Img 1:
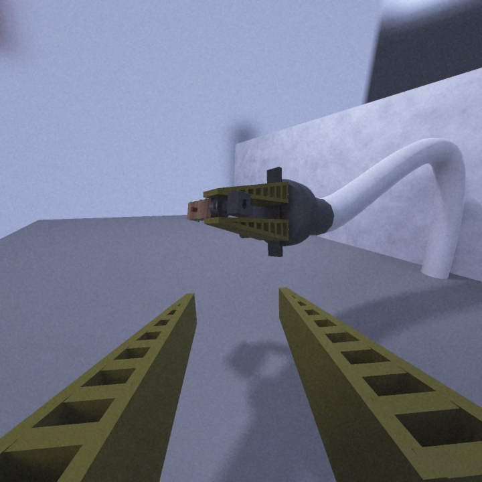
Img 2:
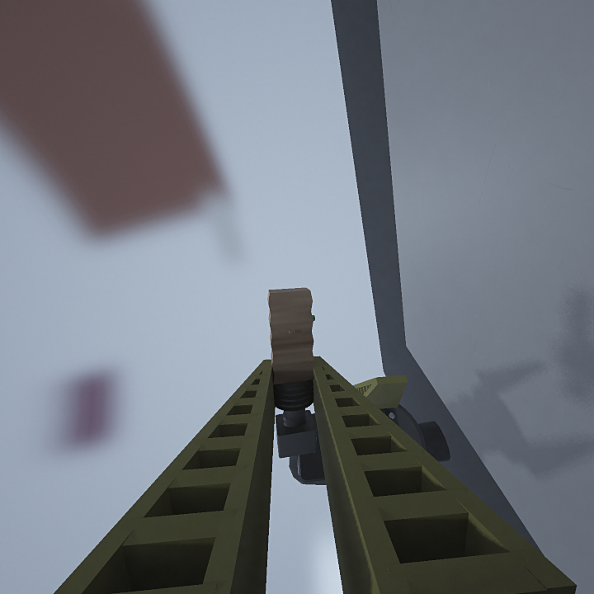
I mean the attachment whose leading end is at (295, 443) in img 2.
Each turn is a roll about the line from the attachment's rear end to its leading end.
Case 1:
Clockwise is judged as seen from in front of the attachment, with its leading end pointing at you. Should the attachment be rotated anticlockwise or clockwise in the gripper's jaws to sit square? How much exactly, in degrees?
anticlockwise, 7 degrees
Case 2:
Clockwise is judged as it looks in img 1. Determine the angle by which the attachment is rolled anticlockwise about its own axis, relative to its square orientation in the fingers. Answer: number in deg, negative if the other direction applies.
-7
